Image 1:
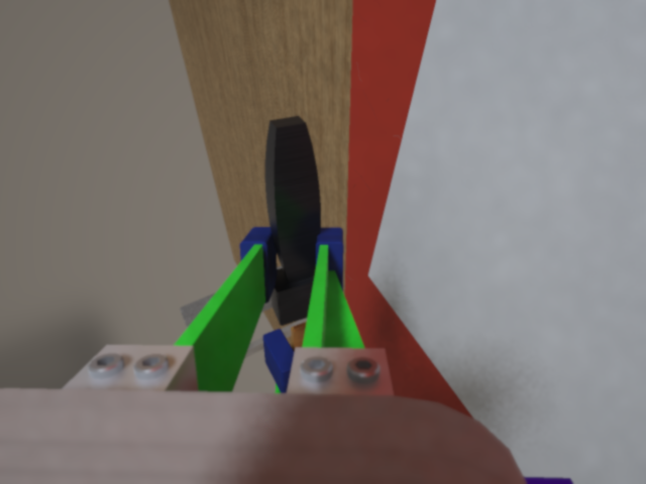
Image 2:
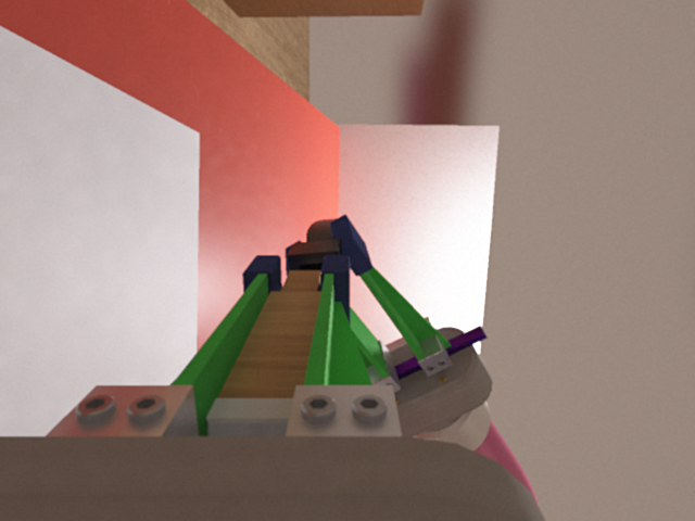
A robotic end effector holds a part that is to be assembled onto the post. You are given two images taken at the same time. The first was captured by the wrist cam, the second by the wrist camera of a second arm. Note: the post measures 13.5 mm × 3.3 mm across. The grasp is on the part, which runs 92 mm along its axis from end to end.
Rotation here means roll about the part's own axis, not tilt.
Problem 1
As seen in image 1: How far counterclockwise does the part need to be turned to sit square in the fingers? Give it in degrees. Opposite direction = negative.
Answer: -24.8

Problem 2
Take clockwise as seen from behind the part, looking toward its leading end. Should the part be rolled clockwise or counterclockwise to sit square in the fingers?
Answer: clockwise
